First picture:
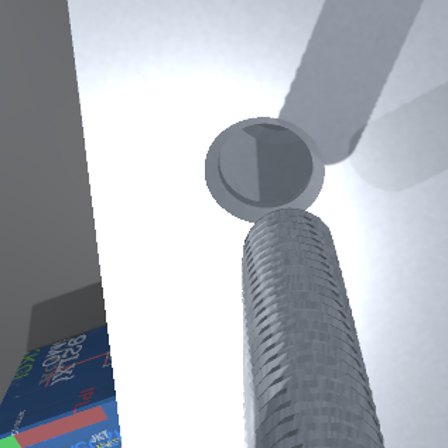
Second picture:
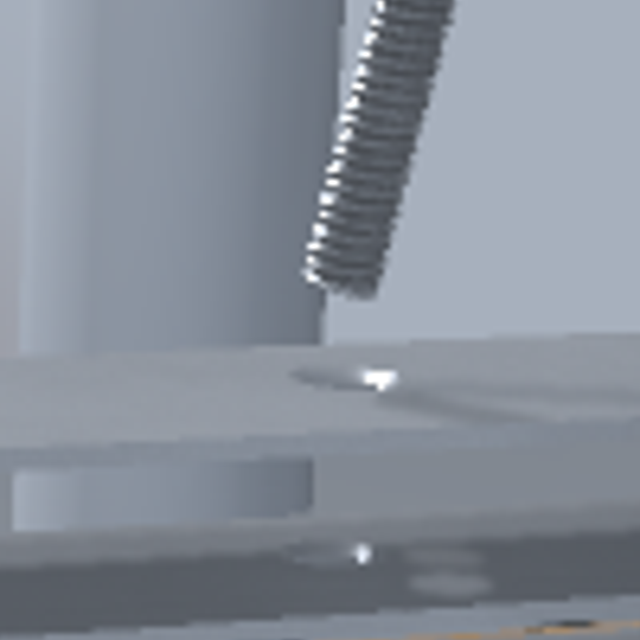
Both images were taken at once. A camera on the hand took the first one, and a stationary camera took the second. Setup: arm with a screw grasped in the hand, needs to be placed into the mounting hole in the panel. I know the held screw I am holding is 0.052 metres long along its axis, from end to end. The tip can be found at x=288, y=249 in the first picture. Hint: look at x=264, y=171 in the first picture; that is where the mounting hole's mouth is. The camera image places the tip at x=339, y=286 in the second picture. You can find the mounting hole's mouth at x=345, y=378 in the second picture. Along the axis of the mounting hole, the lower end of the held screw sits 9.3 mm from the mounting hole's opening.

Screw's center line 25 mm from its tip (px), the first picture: x=308, y=403
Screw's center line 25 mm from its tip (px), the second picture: x=410, y=23
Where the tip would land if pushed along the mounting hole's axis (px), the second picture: x=332, y=384
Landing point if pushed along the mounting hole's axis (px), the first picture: x=294, y=196
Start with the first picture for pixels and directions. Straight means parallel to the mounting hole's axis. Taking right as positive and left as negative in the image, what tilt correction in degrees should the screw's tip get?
5°
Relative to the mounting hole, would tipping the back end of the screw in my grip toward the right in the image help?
No
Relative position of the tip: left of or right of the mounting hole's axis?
Right
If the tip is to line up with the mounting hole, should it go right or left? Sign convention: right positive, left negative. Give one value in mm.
-3.1
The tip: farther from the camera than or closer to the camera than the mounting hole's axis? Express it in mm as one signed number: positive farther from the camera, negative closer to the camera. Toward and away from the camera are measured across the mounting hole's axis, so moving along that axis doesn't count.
2.2
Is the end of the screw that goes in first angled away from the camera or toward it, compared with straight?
away
